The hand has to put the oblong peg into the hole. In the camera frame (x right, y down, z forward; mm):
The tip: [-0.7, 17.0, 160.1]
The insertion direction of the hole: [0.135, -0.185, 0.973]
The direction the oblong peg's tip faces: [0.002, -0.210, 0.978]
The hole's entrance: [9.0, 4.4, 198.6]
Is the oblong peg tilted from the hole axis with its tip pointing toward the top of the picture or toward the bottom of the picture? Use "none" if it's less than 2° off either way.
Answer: none
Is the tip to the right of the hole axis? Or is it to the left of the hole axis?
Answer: left
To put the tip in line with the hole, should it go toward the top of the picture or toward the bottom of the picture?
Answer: up
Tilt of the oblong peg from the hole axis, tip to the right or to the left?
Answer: left
